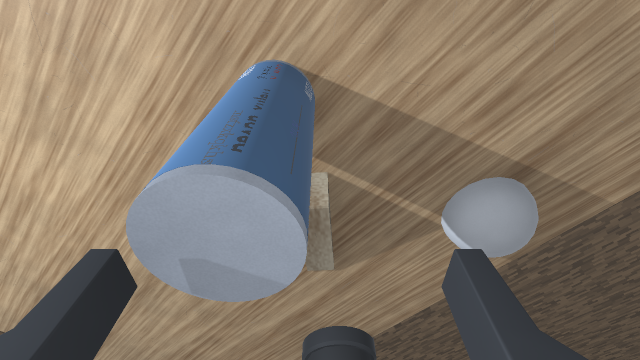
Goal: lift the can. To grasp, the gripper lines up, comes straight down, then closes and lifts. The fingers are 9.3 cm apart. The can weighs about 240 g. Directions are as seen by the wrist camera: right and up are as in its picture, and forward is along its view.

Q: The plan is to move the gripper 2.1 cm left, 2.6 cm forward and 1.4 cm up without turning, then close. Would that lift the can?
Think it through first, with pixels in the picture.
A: Open fingertips: (117, 211) and (362, 211)
Their height above the table: 11.0 cm
Way in: clear.
The fingers overlap it by 2.4 cm from their tips.
Width at the pads: 5.2 cm
Once gripped, the pads press on it head-on.
Weight: about 240 g
Center of mass: (258, 146), 0.6 cm horizontally from the middle of where it's gripped
The pads can hold that.
Answer: Yes
